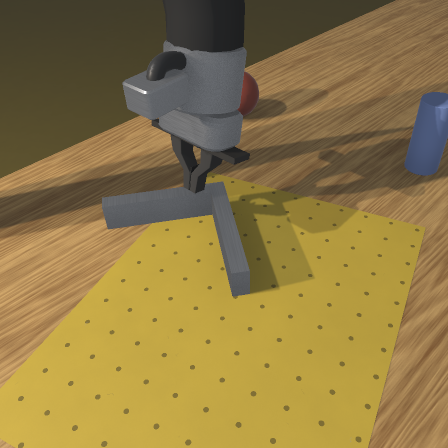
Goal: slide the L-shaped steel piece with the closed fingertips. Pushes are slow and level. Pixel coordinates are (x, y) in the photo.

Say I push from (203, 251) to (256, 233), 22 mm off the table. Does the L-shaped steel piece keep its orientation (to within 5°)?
No.
